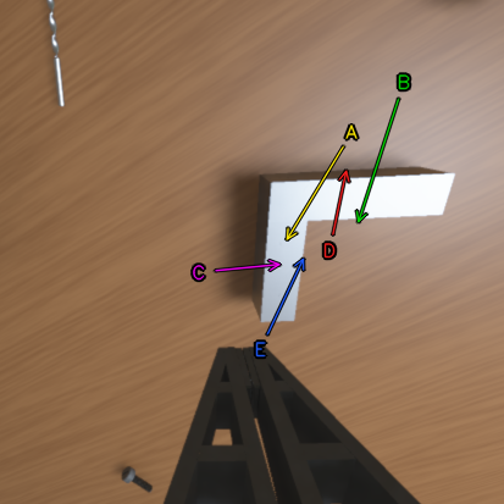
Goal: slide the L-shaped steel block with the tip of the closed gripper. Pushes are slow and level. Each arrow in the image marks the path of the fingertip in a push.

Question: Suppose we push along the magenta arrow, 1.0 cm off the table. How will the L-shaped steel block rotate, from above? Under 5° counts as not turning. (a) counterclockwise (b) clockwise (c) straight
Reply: a
